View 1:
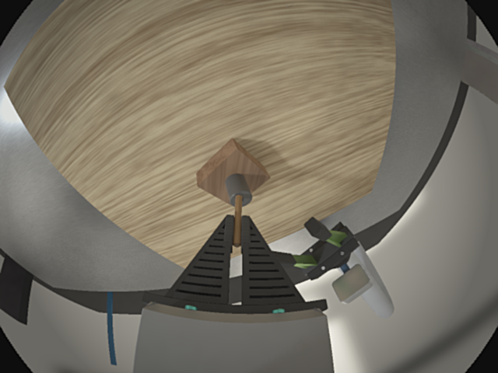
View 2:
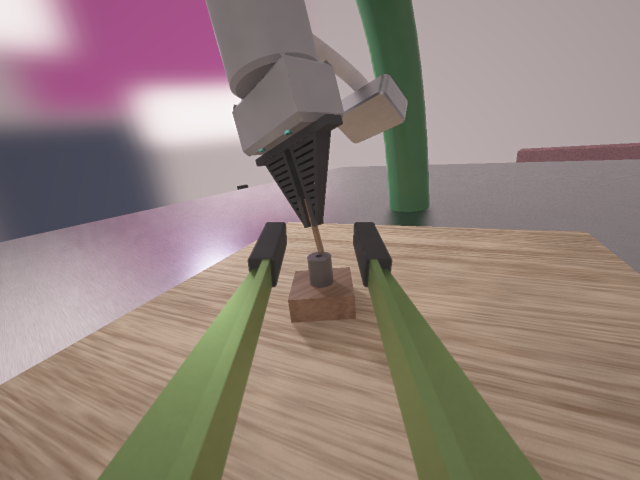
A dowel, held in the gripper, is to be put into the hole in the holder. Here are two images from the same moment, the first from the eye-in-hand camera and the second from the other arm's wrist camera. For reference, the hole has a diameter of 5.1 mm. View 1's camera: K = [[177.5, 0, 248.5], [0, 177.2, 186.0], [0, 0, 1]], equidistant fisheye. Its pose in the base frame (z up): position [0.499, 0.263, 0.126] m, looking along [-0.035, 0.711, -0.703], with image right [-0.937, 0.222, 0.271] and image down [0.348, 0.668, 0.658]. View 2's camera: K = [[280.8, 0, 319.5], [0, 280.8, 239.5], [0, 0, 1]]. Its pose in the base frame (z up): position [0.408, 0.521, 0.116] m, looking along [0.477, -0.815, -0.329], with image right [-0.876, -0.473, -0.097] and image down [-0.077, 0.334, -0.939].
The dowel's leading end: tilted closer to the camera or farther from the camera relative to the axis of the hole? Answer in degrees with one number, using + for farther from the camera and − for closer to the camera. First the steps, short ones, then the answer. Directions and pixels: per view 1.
Leading end at (238, 196)
30 mm back along its center line: (237, 230)
If it were straight, that would be at (250, 230)
The difference has a component of 2.7 px closer to the camera
At about 0.86 px/mm, that's 2.7 / 0.86 = 3.1 mm
Its tail end leans asin(3.1 / 30) = 6° that way, so its leading end points farther from the camera
Answer: +6

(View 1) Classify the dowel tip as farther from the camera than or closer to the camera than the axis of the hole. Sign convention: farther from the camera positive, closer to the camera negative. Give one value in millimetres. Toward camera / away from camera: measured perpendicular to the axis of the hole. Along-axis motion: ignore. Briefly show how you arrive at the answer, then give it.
View 1: leading end at (238, 196), hole at (241, 199)
View 2: leading end at (321, 252), hole at (319, 256)
Let g be the gap along the axis, d the offset away from view 1's camera, and s the offset to the right in view 1
s ≈ -1.0 mm
In view 1 it looks -2.8 mm out along the axis: 0.75 g + 0.66 d = -2.8
In view 2 it looks 2.4 mm out along the axis: 0.92 g - 0.32 d - 0.21 s = 2.4
Solving: g = 0.6 mm, d = -5.0 mm
Answer: -5.0

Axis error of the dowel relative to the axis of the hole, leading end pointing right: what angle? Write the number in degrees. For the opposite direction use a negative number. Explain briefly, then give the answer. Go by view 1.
Leading end at (238, 196)
30 mm back along its center line: (237, 230)
If it were straight, that would be at (250, 230)
The difference has a component of 12.2 px left
At about 1.64 px/mm, that's 12.2 / 1.64 = 7.4 mm
Its tail end leans asin(7.4 / 30) = 14° that way, so its leading end points right
Answer: +14
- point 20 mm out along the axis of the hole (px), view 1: (248, 220)
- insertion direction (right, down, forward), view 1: [-0.27, -0.66, 0.70]
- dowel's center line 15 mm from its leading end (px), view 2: (316, 232)
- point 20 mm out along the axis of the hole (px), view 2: (316, 229)
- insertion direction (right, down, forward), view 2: [0.10, 0.94, 0.33]
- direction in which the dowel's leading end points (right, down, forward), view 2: [0.25, 0.96, 0.11]
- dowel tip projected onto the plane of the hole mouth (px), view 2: (321, 253)
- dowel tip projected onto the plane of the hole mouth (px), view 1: (238, 195)
